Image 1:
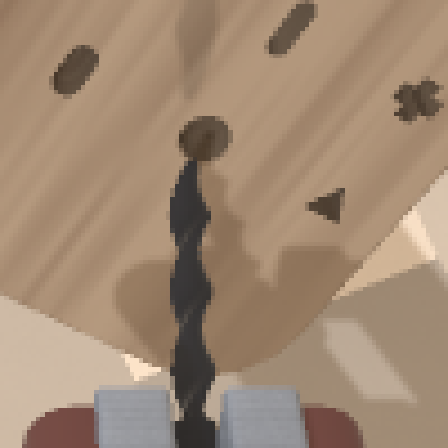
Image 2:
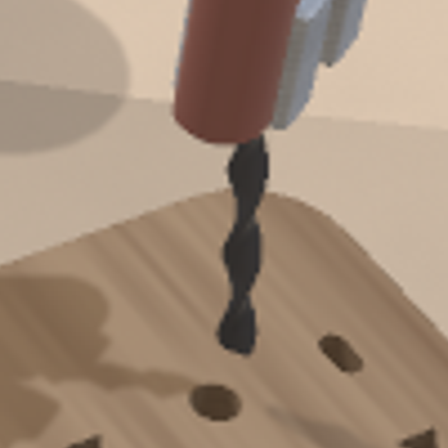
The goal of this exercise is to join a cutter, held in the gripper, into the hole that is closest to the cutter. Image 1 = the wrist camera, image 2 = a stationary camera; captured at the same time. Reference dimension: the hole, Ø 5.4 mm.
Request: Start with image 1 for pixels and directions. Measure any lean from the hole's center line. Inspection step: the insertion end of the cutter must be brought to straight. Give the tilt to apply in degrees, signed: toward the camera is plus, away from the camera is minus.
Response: -8.0°
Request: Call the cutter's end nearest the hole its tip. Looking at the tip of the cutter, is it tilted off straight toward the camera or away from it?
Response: Toward
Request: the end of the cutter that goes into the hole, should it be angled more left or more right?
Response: left
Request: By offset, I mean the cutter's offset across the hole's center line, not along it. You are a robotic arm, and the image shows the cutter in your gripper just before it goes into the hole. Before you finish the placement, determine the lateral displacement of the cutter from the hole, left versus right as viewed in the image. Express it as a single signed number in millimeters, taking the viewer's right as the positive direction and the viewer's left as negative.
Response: -2.2 mm
